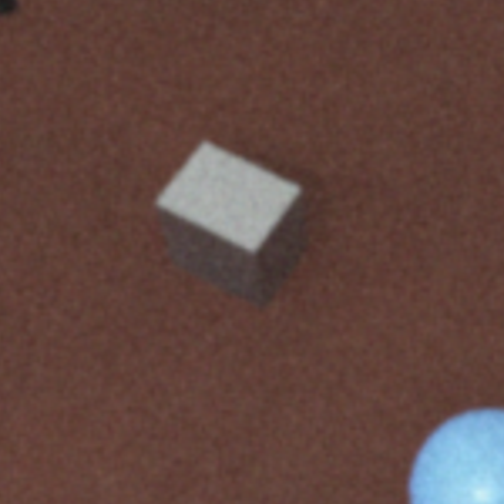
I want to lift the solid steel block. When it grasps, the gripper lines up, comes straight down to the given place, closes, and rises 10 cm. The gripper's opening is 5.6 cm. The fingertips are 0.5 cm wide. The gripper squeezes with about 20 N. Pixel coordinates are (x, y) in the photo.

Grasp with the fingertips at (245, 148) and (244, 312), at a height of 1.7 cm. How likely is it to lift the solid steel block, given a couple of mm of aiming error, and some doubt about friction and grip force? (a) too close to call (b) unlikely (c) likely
c
